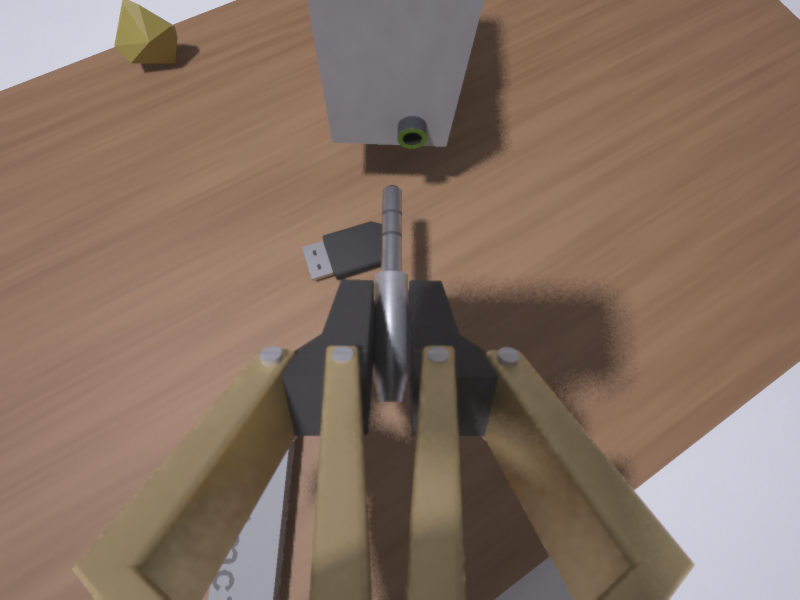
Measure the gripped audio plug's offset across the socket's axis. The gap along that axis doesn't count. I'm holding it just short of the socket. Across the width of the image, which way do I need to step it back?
To the right.
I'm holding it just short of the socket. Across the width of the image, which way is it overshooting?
To the left.
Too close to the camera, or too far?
Too far.
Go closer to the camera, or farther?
Closer.
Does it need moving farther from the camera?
No.
